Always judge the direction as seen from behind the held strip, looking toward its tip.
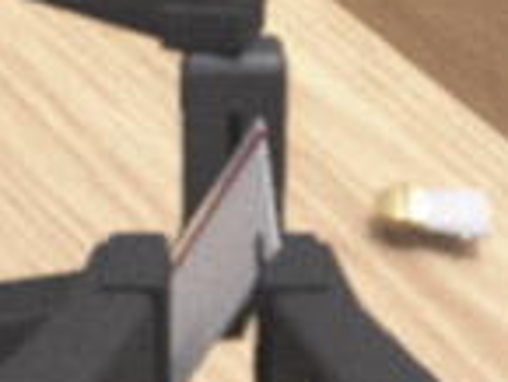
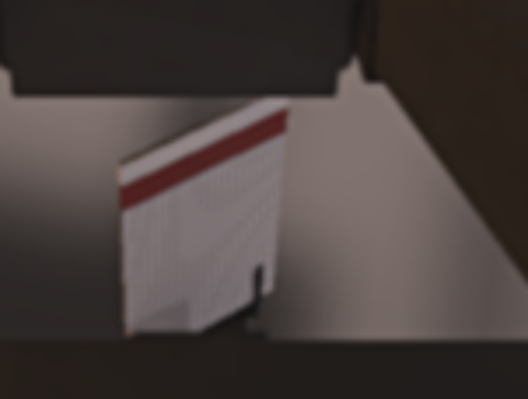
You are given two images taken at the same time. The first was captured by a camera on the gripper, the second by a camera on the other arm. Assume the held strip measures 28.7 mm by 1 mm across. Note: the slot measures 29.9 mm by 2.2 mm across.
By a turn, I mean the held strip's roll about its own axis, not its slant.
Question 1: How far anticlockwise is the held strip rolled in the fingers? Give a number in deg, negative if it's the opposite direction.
-31
